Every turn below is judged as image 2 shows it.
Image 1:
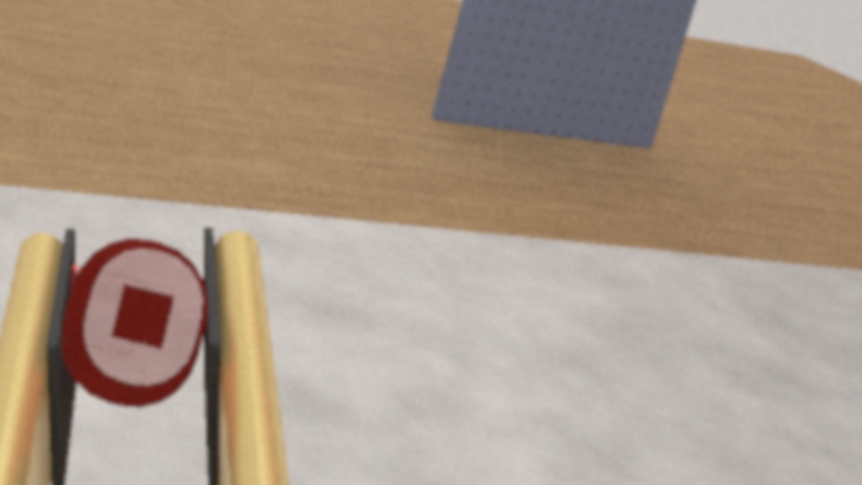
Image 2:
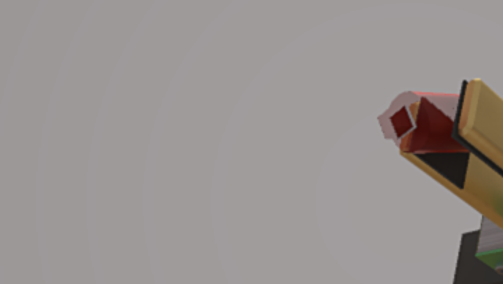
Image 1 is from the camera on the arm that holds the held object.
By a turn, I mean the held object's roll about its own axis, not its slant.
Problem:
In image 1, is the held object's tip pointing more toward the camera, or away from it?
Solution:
Away
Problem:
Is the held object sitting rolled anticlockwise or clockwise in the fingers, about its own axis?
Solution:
Anticlockwise
